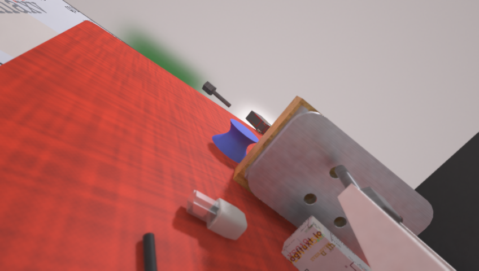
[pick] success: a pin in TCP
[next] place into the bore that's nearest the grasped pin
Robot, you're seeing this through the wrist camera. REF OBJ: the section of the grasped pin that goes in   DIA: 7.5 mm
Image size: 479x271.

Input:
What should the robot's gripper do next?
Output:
Tilt the pin's tail end 3° toward the top of the picture, pivoting on its tip. Shift the pin 0.7 mm to the right and 5.8 mm toward the bottom of the picture. Then push it straight in.
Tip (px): (340, 170)
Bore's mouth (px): (336, 172)
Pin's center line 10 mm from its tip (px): (345, 176)
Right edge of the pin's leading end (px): (346, 170)
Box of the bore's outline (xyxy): [329, 166, 342, 178]
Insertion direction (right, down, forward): [0.07, -0.26, 0.96]
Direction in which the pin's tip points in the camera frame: [0.10, -0.31, 0.94]
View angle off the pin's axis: 29°
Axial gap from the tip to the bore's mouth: 9.7 mm
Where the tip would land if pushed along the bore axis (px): (336, 165)
